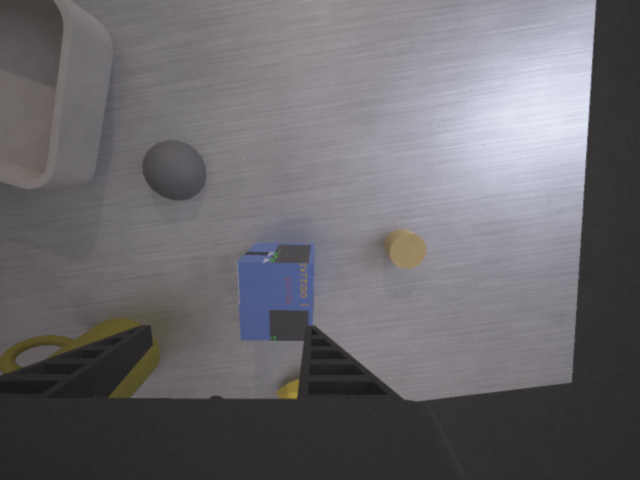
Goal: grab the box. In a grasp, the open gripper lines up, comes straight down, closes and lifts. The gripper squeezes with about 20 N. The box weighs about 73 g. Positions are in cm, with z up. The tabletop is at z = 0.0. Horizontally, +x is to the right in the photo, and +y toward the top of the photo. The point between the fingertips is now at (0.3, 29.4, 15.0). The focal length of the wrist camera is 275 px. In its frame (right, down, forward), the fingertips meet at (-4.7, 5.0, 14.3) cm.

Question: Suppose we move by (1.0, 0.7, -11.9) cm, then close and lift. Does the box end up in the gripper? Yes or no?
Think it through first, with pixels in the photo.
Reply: Open fingertips: (236, 257) and (322, 258)
Their height above the table: 3.1 cm
Way in: clear.
The fingers overlap it by 3.7 cm from their tips.
Width at the pads: 6.0 cm
Once gripped, the pads press on it head-on.
Weight: about 73 g
Center of mass: (281, 287), 2.8 cm horizontally from the middle of where it's gripped
The pads can hold that.
Answer: Yes
